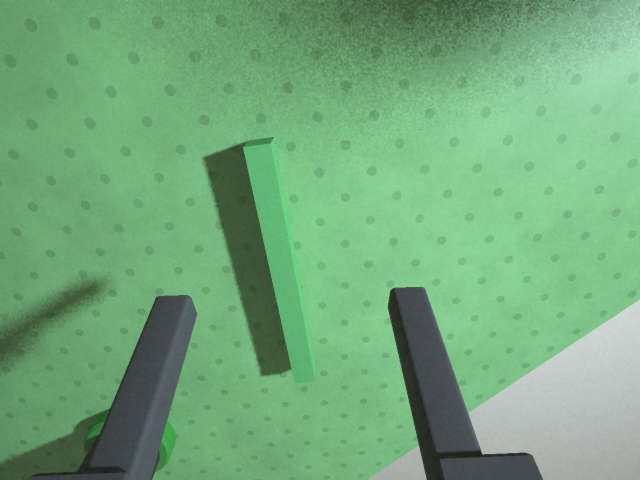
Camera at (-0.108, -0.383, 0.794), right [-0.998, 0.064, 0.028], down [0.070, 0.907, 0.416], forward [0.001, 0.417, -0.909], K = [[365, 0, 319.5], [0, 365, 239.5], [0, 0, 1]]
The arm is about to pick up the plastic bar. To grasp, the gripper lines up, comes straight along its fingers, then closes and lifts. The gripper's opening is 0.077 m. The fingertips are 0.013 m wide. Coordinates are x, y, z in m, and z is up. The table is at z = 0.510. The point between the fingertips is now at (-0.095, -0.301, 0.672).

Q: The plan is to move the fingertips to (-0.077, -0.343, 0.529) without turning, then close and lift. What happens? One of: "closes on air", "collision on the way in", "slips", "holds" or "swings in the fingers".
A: holds
